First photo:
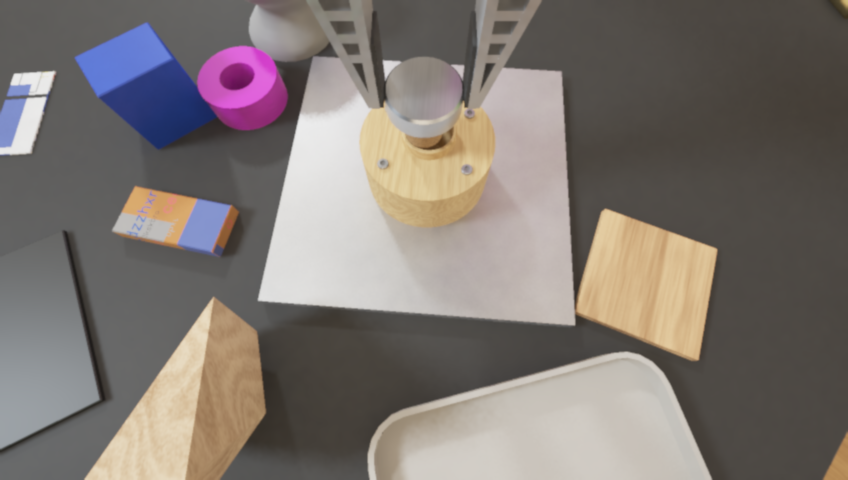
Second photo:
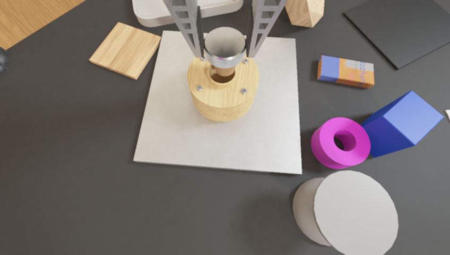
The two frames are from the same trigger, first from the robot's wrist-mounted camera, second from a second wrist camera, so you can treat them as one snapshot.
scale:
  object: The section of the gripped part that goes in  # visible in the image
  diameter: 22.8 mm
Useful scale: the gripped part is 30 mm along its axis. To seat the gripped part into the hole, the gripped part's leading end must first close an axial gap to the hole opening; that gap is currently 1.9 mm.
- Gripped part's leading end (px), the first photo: [423, 131]
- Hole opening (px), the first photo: [429, 129]
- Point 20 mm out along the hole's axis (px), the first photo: [429, 100]
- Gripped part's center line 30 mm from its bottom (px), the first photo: [424, 87]
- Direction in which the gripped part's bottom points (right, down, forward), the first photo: [0.00, 0.30, 0.95]
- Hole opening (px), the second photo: [222, 71]
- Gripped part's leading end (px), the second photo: [225, 68]
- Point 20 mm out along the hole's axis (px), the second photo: [221, 56]
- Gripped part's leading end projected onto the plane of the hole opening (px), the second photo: [225, 69]
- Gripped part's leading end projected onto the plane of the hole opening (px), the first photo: [423, 133]
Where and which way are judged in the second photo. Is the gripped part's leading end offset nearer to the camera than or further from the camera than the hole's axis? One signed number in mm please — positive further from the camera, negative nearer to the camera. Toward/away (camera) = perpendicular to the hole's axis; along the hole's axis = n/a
+2.7
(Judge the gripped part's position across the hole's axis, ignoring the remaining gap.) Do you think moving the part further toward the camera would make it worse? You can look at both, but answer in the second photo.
No
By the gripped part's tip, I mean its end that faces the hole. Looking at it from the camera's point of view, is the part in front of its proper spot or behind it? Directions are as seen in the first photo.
front
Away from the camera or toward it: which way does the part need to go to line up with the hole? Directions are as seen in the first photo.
away
